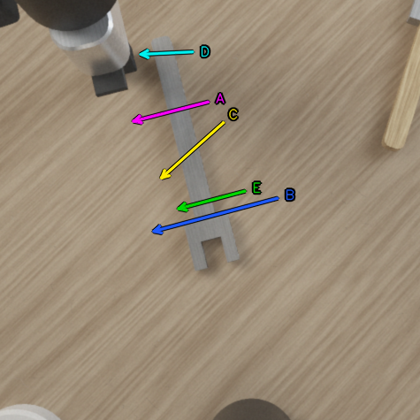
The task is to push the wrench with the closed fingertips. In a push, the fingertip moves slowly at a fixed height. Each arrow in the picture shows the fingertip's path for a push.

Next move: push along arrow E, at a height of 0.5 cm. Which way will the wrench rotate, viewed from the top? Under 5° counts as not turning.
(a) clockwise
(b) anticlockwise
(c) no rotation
a
